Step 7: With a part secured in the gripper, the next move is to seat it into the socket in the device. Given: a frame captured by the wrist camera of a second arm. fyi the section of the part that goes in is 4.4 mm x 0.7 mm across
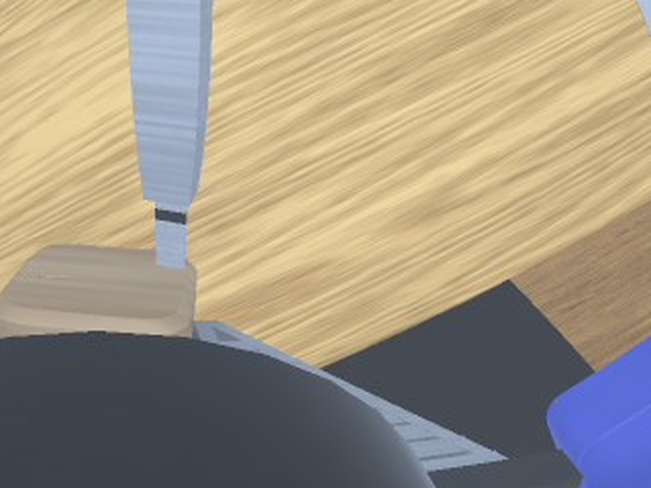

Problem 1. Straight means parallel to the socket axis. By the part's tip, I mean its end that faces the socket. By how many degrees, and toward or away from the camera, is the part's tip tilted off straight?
16.5 degrees, away from the camera.
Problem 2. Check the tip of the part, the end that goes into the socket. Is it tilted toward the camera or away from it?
Away from it
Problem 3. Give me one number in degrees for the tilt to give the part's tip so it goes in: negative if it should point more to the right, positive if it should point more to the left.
+3.3°
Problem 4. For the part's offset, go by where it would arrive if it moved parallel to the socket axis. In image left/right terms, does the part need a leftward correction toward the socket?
Yes
